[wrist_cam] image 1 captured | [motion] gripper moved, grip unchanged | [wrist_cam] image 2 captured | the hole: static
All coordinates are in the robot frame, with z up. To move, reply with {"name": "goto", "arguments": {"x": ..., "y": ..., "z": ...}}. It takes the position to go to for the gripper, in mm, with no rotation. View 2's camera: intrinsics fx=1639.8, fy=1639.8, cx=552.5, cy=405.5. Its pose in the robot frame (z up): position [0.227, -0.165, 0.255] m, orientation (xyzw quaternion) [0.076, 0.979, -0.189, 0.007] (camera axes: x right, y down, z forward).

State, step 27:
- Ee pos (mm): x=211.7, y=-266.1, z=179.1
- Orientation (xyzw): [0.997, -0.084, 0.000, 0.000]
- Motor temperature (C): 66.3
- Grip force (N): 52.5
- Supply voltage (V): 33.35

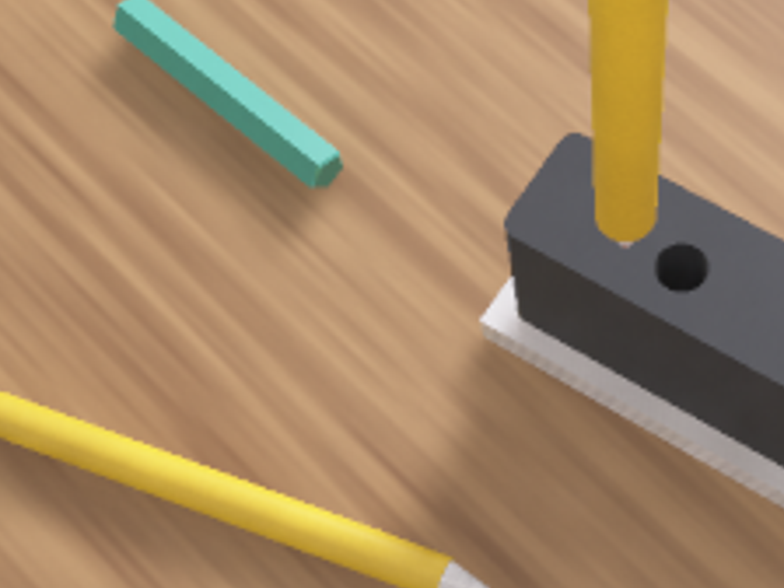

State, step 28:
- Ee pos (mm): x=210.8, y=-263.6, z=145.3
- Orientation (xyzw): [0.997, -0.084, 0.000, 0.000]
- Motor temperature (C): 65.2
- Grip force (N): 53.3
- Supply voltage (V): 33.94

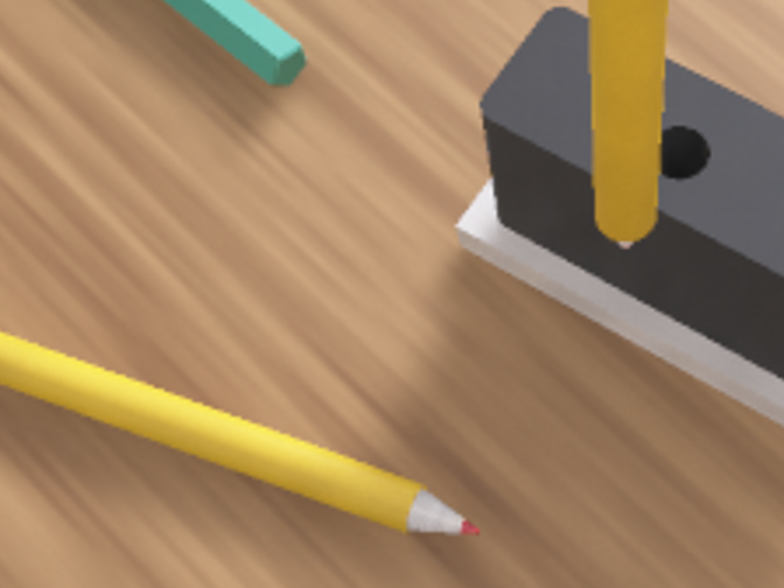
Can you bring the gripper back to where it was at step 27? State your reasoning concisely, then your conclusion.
Now at x=210.8, y=-263.6, z=145.3
Move by x=0.9, y=-2.5, z=33.8
x: 210.8 + 0.9 = 211.7
y: -263.6 - 2.5 = -266.1
z: 145.3 + 33.8 = 179.1
Answer: {"name": "goto", "arguments": {"x": 211.7, "y": -266.1, "z": 179.1}}

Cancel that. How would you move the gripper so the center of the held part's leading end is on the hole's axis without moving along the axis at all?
{"name": "goto", "arguments": {"x": 199.8, "y": -281.2, "z": 145.3}}
